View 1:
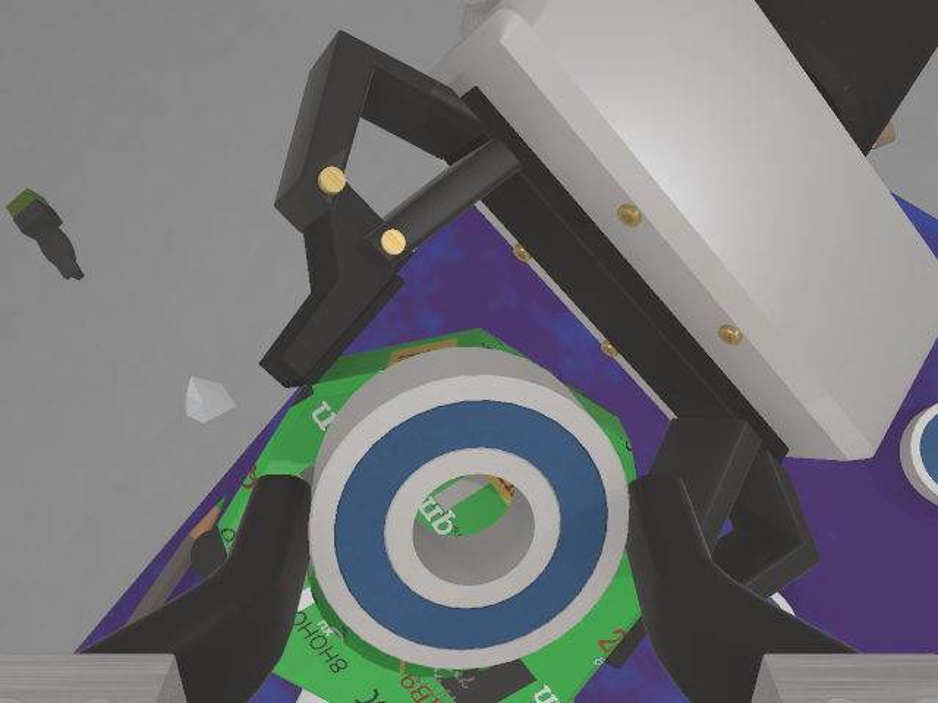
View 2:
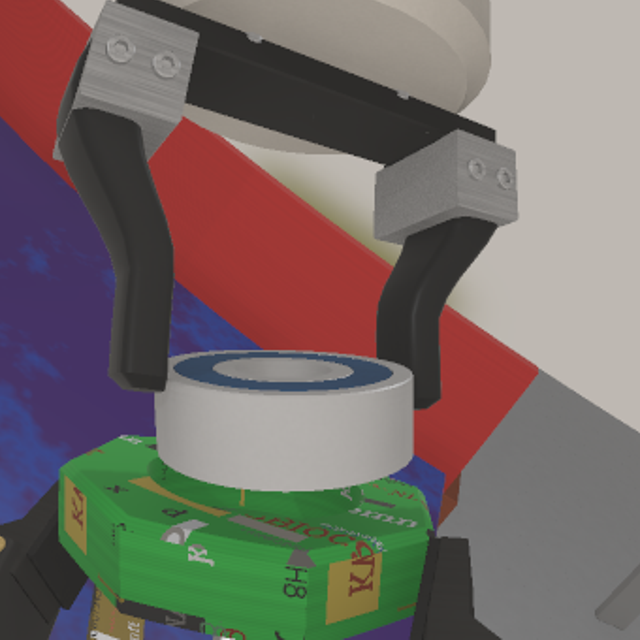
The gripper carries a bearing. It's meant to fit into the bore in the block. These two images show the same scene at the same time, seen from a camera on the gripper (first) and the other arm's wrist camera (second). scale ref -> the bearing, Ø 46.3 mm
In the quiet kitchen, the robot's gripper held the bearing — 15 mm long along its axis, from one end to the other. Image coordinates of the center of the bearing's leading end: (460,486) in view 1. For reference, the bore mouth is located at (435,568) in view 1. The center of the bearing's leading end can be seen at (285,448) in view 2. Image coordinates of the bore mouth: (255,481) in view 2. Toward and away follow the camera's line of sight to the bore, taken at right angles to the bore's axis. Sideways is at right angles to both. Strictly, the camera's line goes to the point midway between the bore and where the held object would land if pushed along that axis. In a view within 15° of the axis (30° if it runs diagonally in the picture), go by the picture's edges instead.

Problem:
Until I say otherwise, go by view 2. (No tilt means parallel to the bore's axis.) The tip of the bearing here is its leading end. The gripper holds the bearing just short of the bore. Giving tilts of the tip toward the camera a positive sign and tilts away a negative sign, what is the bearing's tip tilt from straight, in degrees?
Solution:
-4°
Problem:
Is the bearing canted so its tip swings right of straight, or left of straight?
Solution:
Right
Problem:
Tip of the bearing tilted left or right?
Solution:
Right
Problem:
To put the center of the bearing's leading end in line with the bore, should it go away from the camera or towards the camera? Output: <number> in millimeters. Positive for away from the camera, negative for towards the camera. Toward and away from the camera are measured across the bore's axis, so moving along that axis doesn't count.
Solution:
23
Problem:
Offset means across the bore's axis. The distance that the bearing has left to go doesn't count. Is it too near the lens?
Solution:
Yes
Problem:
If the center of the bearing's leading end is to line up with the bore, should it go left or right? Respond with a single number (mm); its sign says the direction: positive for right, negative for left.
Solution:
-5
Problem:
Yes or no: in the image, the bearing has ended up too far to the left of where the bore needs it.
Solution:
No
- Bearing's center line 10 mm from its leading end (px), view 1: (469,515)
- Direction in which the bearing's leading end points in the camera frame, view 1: [-0.14, -0.27, 0.95]
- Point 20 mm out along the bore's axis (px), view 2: (263,390)
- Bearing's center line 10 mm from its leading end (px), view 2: (283,393)
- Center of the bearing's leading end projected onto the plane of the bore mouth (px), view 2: (279,517)
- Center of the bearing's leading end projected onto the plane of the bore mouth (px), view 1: (461,453)
